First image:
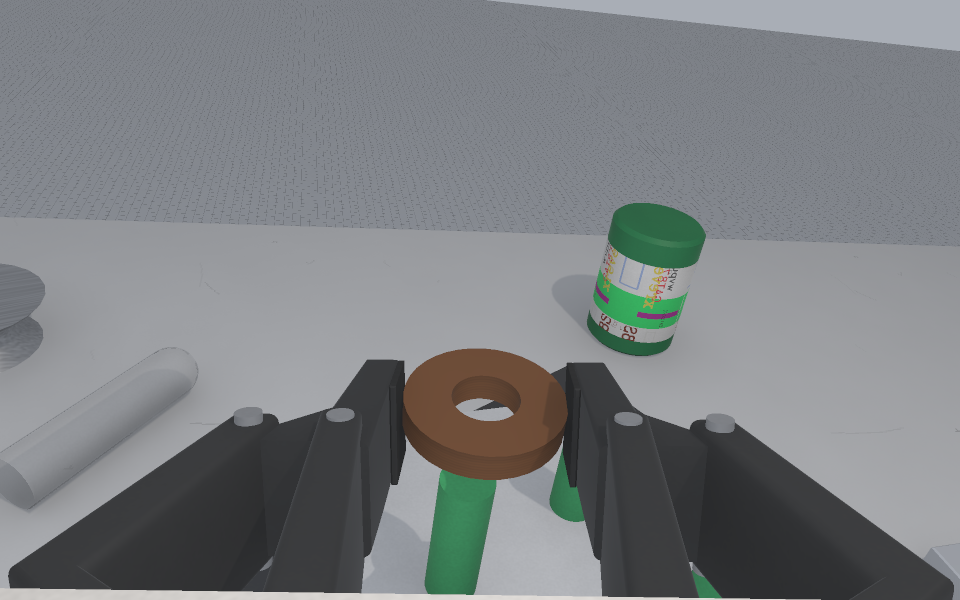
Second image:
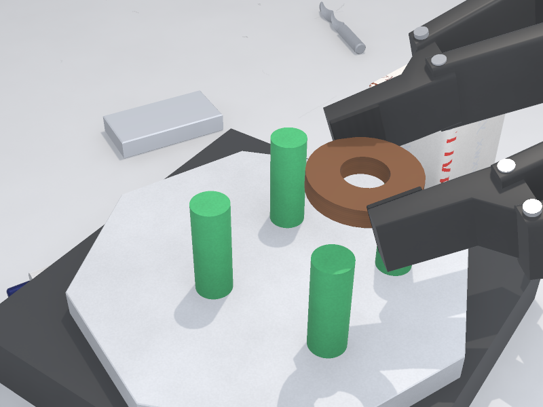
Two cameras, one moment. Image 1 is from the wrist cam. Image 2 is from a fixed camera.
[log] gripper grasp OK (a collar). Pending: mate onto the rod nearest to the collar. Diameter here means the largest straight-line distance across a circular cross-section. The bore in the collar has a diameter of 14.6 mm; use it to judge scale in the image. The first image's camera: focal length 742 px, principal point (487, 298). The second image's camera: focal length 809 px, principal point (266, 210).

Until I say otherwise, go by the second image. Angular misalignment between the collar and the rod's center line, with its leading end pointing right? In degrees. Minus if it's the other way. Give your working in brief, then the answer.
Leading end at (363, 189)
10 mm back along its center line: (366, 162)
If it were straight, that would be at (365, 161)
The difference has a component of 0.7 px right
At about 3.53 px/mm, that's 0.7 / 3.53 = 0.2 mm
Its top leans asin(0.2 / 10) = 1° that way, so its leading end points left
Answer: -1
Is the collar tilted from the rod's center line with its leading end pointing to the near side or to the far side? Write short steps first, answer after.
If it were straight, the collar would be seen about 53° from end-on
It's seen about 51° from end-on
Its top leans 53 - 51 = 2° to the near side, so its leading end points to the far side
Answer: Far side
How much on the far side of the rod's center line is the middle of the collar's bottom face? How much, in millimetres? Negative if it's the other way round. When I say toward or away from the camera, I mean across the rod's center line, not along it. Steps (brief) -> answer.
The second image: leading end at (363, 189), rod at (333, 258)
The first image: leading end at (483, 420), rod at (468, 479)
Let g be the gap along the axis, d the offset away from the second image's camera, and s the offset to the right in the second image
s ≈ 7.2 mm
In the second image it looks 21.0 mm out along the axis: 0.74 g + 0.67 d - 0.01 s = 21.0
In the first image it looks 1.1 mm across the axis (right is positive): 0.96 d - 0.26 s = 1.1
Solving: g = 25.7 mm, d = 3.1 mm
Answer: 3.1
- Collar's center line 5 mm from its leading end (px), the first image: (485, 402)
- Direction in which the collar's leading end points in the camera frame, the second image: [-0.02, 0.75, 0.66]
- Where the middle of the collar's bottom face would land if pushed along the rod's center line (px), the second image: (356, 254)
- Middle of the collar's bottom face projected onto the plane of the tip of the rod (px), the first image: (468, 504)
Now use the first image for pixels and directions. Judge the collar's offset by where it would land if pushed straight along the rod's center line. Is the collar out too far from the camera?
No
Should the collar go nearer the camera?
No
